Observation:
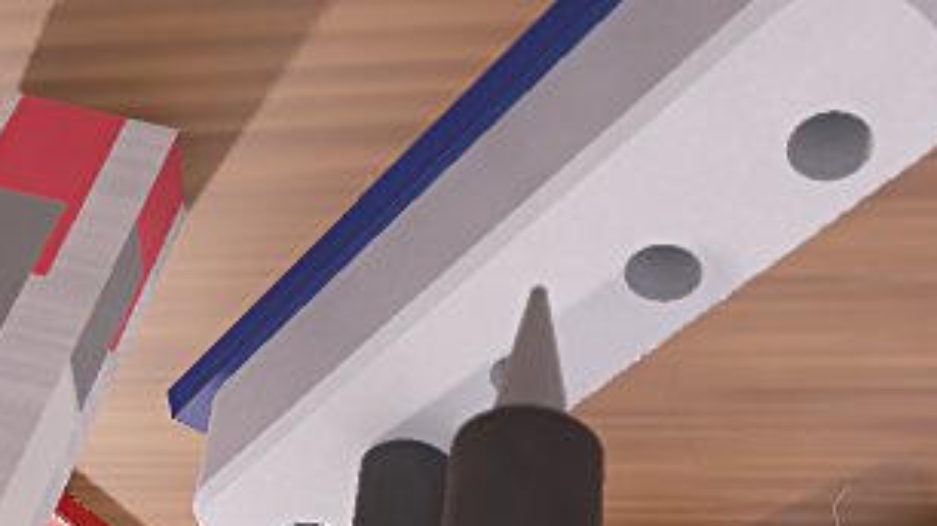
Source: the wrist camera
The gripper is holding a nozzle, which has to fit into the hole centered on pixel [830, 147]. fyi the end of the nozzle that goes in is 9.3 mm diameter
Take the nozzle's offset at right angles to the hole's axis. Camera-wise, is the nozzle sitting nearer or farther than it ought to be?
nearer
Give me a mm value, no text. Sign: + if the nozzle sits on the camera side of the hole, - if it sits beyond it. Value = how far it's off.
5.4
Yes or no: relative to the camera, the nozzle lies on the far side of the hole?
No
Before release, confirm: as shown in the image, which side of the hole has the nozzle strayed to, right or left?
Left
